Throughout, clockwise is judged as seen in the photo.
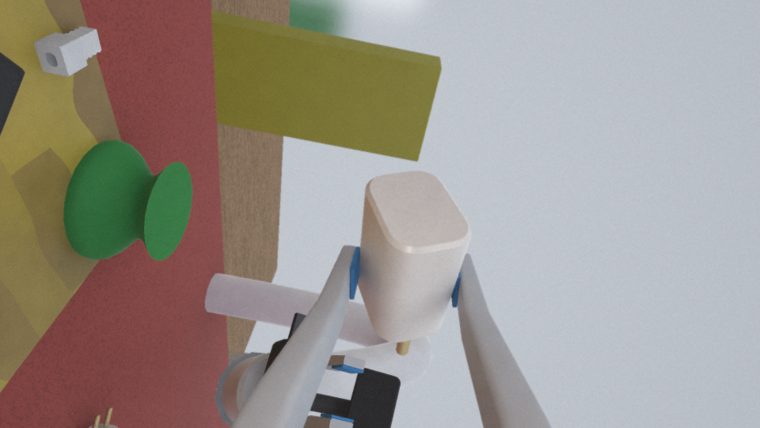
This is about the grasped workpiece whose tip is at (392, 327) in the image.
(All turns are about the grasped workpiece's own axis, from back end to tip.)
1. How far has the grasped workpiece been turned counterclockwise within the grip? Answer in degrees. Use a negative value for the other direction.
23
